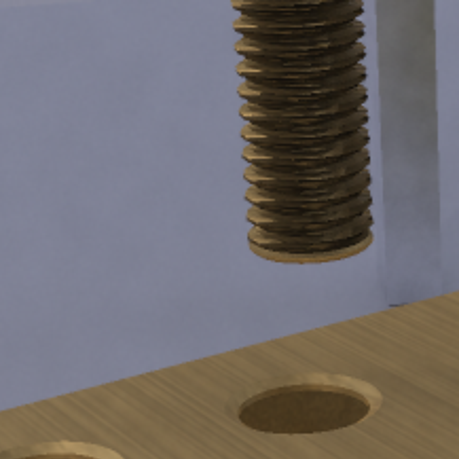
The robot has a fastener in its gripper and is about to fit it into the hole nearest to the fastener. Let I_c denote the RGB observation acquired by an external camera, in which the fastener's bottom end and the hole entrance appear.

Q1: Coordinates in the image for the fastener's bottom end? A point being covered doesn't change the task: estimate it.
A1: (311, 244)
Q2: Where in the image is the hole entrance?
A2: (303, 402)
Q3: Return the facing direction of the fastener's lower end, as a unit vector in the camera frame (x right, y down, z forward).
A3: [0.06, 0.90, 0.43]
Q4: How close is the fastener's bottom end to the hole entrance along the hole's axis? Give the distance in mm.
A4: 25 mm
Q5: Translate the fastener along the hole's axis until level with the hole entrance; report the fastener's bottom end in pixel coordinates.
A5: (319, 394)
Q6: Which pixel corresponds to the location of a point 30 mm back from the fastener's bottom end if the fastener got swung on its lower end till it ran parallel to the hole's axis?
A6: (300, 49)
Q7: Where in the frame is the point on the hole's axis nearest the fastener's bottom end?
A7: (294, 251)
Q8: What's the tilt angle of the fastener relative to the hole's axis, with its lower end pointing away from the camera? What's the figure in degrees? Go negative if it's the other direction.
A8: 0
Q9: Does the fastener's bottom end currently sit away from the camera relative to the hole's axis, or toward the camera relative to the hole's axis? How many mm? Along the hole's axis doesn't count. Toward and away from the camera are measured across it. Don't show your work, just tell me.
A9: away, 3 mm
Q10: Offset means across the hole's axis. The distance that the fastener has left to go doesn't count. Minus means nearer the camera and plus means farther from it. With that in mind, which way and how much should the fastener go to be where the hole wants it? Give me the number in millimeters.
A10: -3 mm
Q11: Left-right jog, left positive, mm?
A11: 3 mm
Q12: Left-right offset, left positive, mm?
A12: -3 mm
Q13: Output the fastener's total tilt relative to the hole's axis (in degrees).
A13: 0 deg
